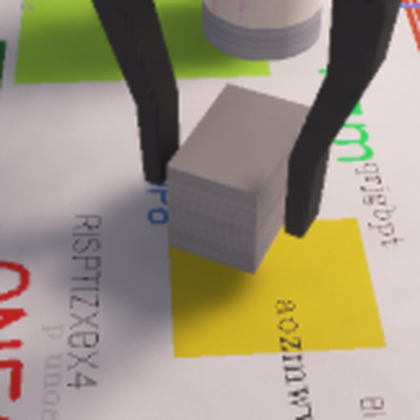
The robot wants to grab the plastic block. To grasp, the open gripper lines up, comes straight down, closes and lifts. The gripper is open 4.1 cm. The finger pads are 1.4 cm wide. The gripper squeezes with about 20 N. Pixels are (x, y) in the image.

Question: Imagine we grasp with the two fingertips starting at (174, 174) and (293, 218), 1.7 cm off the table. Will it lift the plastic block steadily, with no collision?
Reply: Yes
